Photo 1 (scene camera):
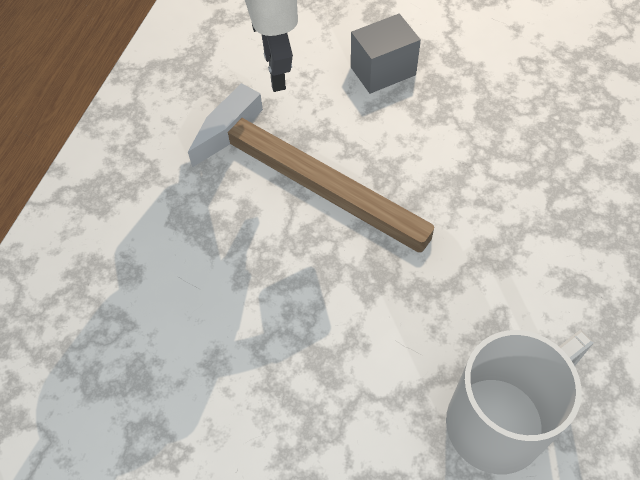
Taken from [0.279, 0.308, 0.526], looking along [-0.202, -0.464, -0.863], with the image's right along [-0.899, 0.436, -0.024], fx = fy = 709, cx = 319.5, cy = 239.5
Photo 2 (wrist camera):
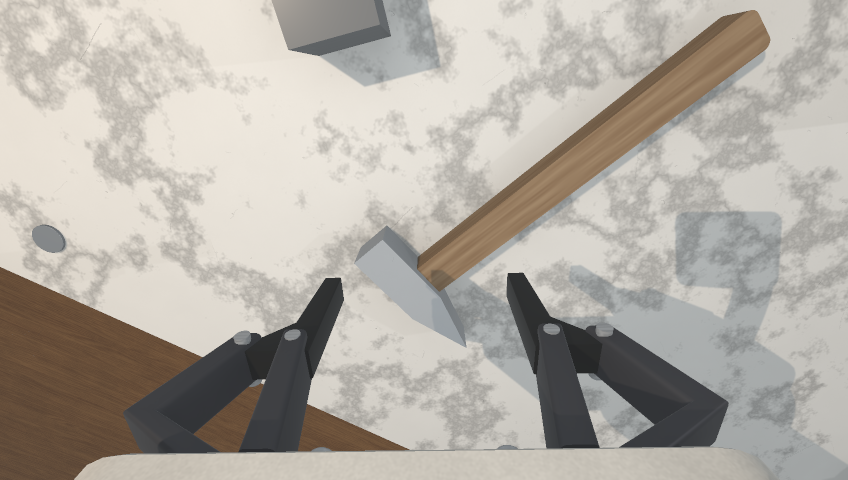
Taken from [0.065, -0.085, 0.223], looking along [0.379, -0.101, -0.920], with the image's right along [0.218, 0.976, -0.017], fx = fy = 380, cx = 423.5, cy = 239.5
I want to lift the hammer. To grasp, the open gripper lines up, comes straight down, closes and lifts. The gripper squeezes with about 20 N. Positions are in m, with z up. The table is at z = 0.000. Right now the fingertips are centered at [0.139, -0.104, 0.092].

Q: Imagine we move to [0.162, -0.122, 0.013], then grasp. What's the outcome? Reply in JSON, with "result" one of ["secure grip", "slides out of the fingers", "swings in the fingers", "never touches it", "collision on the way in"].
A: {"result": "collision on the way in"}

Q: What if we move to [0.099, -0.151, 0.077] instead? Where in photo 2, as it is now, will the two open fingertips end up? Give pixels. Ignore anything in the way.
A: [211, 207] and [370, 202]

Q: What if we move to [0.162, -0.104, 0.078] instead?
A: [365, 318] and [508, 314]

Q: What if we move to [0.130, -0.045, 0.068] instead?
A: [479, 219] and [632, 214]

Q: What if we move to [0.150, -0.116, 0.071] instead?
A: [334, 290] and [475, 287]

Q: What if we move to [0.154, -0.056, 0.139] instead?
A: [484, 387] and [715, 383]

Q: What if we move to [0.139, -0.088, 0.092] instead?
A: [382, 281] and [549, 277]

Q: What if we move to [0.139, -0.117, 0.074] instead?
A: [323, 273] and [470, 269]

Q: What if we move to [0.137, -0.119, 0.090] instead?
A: [307, 290] and [467, 286]
